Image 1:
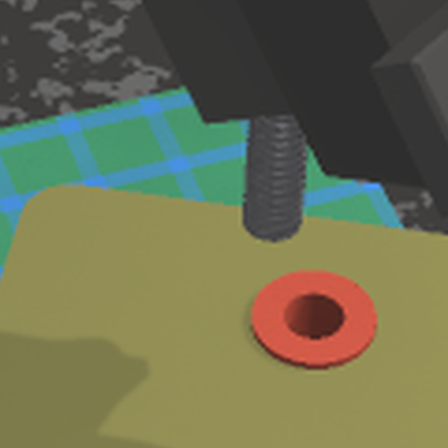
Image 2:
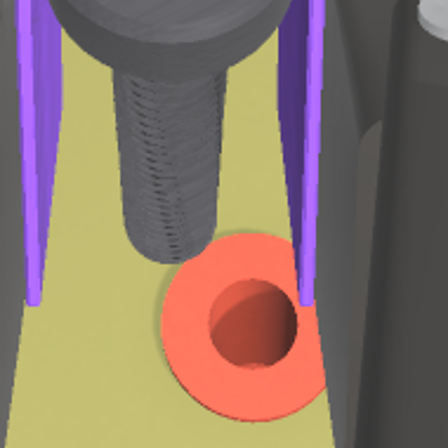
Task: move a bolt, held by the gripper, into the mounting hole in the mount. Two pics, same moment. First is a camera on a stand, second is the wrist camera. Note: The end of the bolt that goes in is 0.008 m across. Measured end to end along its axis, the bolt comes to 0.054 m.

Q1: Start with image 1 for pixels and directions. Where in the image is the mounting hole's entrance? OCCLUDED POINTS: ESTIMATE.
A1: (314, 316)
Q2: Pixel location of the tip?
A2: (271, 222)
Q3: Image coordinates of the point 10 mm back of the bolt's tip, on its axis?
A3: (276, 166)
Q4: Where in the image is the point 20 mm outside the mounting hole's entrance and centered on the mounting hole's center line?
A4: (320, 215)
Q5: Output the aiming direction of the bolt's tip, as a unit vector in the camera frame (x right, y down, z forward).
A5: [-0.07, 0.70, 0.71]
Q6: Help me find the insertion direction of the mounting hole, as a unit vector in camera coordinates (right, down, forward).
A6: [-0.05, 0.67, 0.74]
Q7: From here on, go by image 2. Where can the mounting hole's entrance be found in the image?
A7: (252, 323)
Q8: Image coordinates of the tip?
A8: (169, 220)
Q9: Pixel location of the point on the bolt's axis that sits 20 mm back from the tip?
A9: (169, 133)
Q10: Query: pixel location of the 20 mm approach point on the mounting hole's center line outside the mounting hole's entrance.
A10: (251, 261)
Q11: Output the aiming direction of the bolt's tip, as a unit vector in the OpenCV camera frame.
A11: [0.00, 0.53, 0.85]
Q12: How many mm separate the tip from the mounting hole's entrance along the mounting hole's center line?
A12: 22.0 mm
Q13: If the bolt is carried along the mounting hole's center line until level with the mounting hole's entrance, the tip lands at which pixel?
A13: (180, 291)
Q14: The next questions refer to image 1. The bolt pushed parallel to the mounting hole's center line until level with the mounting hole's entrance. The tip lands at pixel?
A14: (266, 334)
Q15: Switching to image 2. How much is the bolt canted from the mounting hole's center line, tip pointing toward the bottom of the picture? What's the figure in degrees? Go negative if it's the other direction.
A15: 0.4
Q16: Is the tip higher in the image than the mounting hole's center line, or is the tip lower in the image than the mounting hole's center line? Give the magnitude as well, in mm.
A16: higher, 3.0 mm
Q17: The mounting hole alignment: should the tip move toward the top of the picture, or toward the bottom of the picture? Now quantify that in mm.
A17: down, 3.0 mm
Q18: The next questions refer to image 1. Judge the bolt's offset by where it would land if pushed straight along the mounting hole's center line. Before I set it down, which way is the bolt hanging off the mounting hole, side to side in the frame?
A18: Left
